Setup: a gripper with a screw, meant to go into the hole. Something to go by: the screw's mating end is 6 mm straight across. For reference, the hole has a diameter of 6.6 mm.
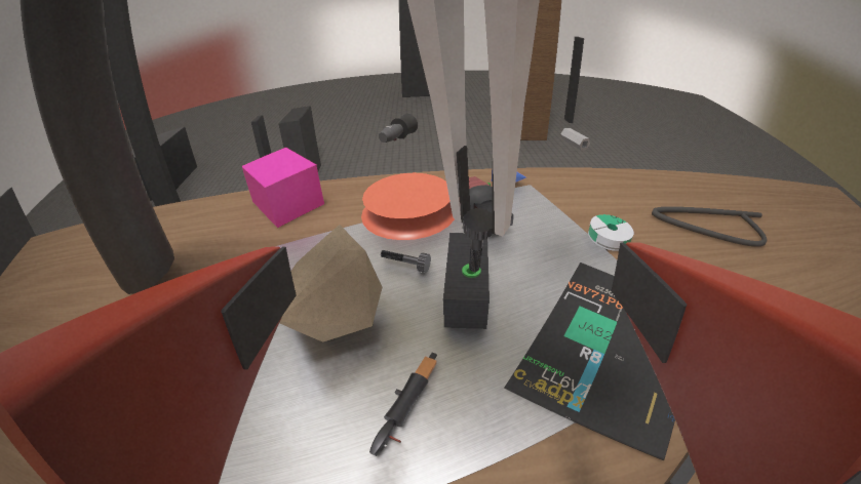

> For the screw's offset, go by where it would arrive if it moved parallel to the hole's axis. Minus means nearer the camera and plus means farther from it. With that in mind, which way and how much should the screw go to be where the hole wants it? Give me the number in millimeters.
+31 mm
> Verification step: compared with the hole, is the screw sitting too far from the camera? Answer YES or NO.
NO
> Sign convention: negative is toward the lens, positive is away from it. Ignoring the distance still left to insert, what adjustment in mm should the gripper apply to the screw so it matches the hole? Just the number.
31
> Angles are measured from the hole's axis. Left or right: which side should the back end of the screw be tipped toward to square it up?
Left
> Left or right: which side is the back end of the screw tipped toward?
Right
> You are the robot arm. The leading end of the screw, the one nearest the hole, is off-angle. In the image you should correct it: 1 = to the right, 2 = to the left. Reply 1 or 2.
1
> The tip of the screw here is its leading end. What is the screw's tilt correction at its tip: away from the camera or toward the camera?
The tip needs 15° toward the camera.
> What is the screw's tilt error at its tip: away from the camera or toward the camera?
The tip is off by 15° away from the camera.
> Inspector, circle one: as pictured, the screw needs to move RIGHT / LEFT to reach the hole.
Left
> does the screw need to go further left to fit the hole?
yes
